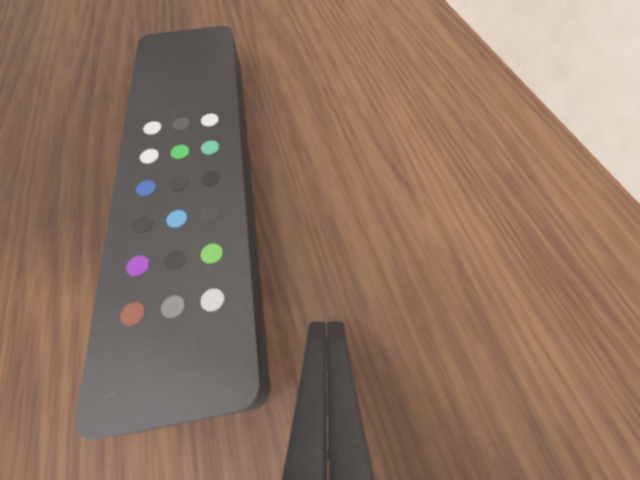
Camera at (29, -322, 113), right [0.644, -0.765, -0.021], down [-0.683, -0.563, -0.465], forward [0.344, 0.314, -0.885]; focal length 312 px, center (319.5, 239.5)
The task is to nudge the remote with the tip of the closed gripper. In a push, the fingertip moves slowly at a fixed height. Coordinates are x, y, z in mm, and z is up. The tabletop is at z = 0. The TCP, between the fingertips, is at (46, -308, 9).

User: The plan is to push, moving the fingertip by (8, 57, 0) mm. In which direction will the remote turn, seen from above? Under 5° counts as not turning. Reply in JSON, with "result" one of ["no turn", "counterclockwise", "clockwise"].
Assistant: {"result": "clockwise"}

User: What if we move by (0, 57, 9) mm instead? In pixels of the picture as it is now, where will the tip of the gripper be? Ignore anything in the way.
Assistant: (202, 218)

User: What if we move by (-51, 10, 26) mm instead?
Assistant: (133, 465)
